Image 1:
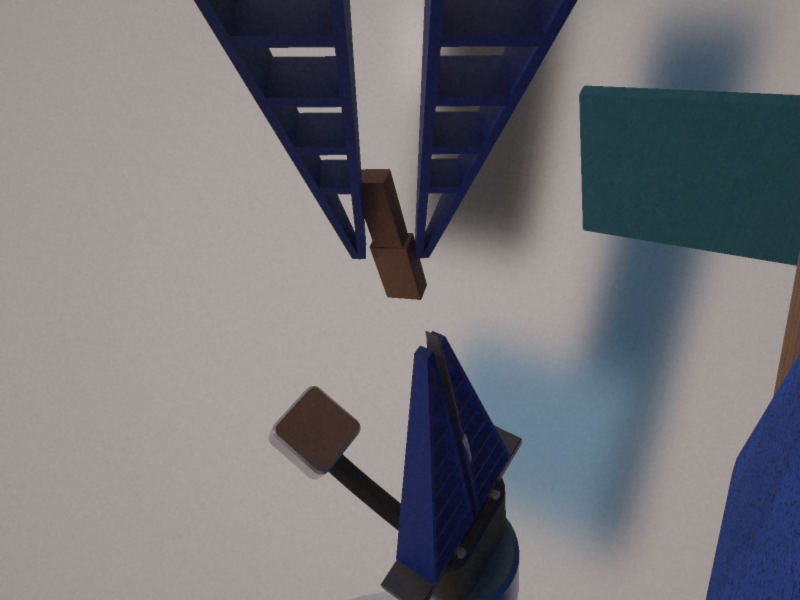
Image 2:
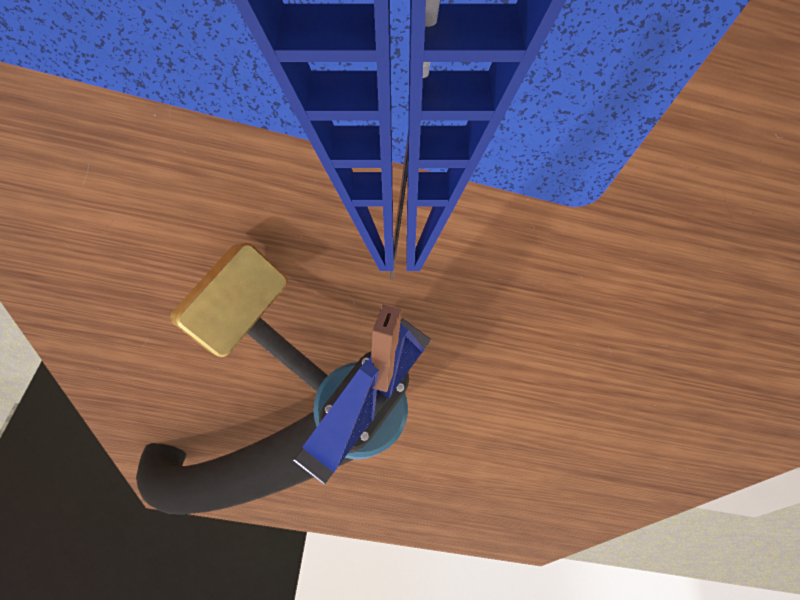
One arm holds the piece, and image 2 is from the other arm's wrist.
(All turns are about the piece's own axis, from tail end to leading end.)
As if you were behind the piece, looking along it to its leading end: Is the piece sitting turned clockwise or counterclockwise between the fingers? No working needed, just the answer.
Clockwise
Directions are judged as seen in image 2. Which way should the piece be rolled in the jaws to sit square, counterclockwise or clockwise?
Clockwise
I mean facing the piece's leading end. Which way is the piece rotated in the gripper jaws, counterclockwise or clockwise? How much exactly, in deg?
Counterclockwise, 19°
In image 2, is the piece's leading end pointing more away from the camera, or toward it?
Toward
